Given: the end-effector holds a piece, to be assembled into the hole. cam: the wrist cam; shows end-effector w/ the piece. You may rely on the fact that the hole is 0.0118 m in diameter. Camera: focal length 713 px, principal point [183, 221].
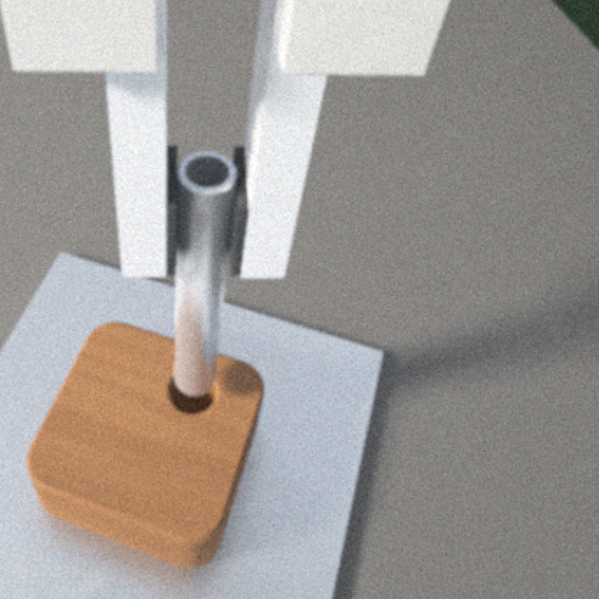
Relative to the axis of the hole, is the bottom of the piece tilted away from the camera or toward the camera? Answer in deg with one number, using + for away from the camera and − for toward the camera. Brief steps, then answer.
Bottom at [194, 377]
50 mm back along its center line: [202, 254]
If it were straight, that would be at [201, 253]
The difference has a component of 0.9 px toward the camera
At about 4.07 px/mm, that's 0.9 / 4.07 = 0.2 mm
Its top leans asin(0.2 / 50) = 0° that way
So: 0

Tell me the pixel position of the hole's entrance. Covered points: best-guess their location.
[193, 390]

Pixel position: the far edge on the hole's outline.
[194, 370]

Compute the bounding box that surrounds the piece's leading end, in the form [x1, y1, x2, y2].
[174, 359, 215, 395]

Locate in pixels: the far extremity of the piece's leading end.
[195, 359]

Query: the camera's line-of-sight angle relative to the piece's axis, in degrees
28°

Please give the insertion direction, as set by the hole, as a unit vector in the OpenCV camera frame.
[-0.01, 0.65, 0.76]

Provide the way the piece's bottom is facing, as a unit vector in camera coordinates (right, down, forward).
[-0.02, 0.64, 0.76]

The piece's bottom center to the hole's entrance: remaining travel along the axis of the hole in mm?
7.2 mm
